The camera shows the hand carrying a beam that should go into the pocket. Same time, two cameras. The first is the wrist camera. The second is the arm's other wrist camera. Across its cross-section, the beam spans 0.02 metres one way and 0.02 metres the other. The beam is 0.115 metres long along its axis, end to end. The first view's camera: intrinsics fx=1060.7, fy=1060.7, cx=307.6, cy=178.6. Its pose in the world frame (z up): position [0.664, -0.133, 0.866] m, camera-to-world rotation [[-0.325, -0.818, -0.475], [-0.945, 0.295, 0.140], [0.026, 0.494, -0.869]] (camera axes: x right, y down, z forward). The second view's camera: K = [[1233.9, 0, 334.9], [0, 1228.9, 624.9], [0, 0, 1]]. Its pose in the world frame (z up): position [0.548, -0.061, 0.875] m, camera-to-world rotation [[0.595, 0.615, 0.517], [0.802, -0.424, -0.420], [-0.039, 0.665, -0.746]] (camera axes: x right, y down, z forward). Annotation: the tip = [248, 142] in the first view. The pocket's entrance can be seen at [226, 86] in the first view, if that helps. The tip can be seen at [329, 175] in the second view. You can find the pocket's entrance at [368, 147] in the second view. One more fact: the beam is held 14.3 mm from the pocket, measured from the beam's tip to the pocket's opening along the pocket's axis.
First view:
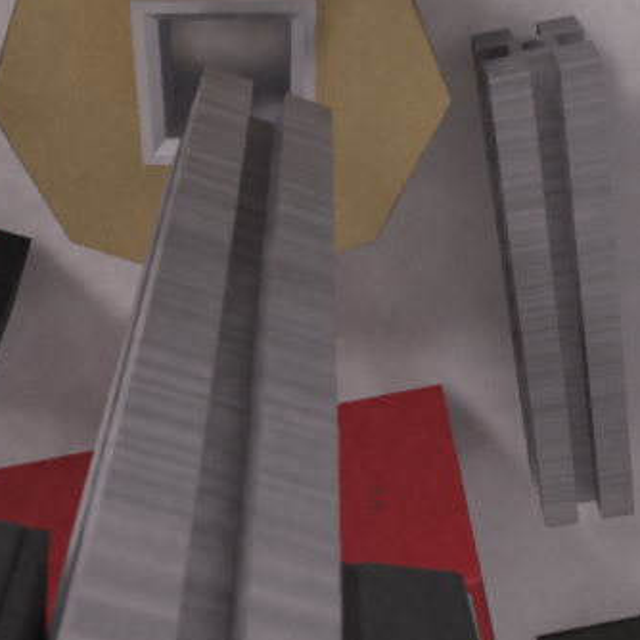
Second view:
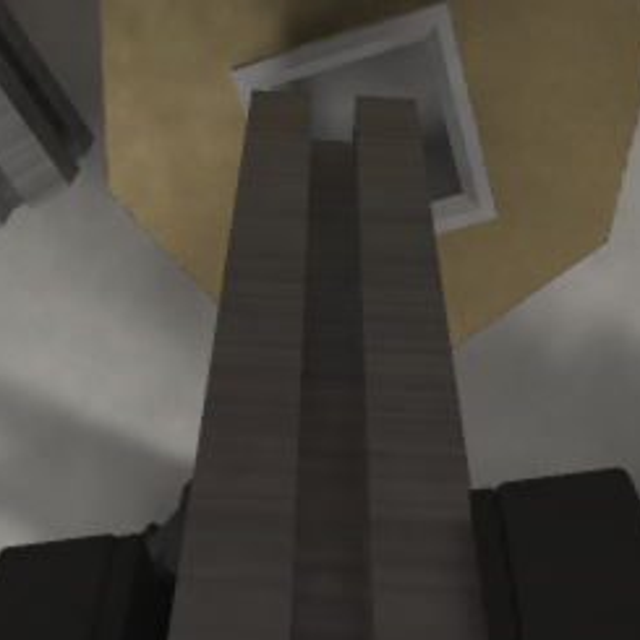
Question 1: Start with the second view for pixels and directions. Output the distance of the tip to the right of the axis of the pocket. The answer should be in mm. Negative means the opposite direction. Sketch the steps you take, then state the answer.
Tip at [329, 175], pocket at [368, 147]
Gap along the axis ≈ 14.3 mm
Pushed straight in, it lands at [334, 134]
Its miss has a component of 34.8 px to the left
Scale that way ≈ 7.36 px/mm
Offset = 34.8 / 7.36 = 4.7 mm
Answer: -4.7
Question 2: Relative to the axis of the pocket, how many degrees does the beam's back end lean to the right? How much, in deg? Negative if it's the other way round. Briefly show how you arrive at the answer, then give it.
Tip at [329, 175]
50 mm back along its center line: [327, 375]
If it were straight, that would be at [307, 377]
The difference has a component of 20.0 px to the right
At about 10.35 px/mm, that's 20.0 / 10.35 = 1.9 mm
Its back end leans asin(1.9 / 50) = 2° that way, so its tip points to the left
Answer: 2
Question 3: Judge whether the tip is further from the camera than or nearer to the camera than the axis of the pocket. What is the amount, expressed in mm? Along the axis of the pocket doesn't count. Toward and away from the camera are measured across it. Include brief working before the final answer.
The second view: tip at [329, 175], pocket at [368, 147]
The first view: tip at [248, 142], pocket at [226, 86]
Let g be the gap along the axis, d the offset away from the second view's camera, and s the offset to the right in the second view
s ≈ -4.7 mm
In the second view it looks 3.6 mm out along the axis: 0.35 g + 0.94 d + 0.04 s = 3.6
In the first view it looks 8.2 mm out along the axis: 0.42 g - 0.88 d - 0.23 s = 8.2
Solving: g = 14.3 mm, d = -1.3 mm
Answer: 1.3 mm nearer
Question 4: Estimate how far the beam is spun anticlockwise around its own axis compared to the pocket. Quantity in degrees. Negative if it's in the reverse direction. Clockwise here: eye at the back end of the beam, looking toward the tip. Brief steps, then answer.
Across its tip, its midline runs from [250, 171] to [408, 179]
Matched to the pocket, that would run from [255, 198] to [405, 151]
So it's rolled about 20° clockwise
Answer: -20
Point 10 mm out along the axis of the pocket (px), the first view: [223, 112]
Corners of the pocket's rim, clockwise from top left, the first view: [156, 25], [291, 24], [291, 143], [164, 144]
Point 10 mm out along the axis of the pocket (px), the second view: [366, 175]
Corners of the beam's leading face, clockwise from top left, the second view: [251, 89], [415, 98], [401, 253], [250, 246]
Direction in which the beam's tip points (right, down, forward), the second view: [0.00, -0.66, 0.75]
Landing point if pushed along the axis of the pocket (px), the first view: [250, 102]
